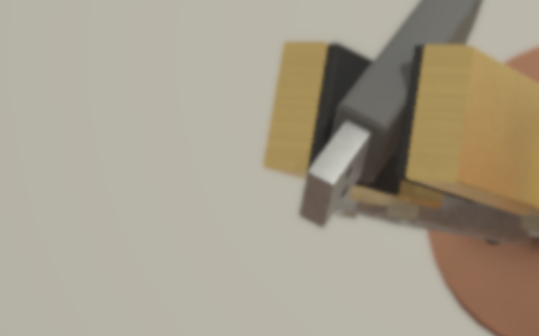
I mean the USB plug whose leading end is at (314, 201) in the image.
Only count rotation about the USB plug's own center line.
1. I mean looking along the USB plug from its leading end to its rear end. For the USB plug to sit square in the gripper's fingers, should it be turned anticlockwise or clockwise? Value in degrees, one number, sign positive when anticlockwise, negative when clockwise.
30
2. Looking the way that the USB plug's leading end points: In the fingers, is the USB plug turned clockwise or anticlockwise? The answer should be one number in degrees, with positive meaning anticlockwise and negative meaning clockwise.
30
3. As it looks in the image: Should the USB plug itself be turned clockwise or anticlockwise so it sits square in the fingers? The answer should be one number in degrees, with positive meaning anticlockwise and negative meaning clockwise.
30
